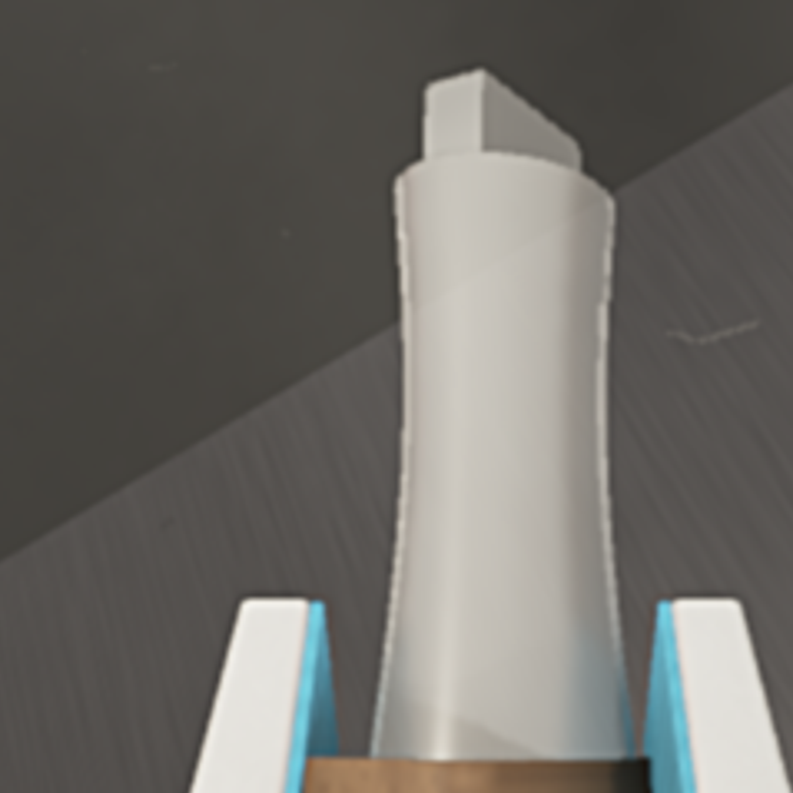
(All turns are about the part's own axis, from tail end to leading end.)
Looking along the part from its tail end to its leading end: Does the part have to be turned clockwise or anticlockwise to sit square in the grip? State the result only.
Clockwise
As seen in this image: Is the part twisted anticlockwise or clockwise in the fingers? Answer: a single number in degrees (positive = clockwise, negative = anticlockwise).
-31
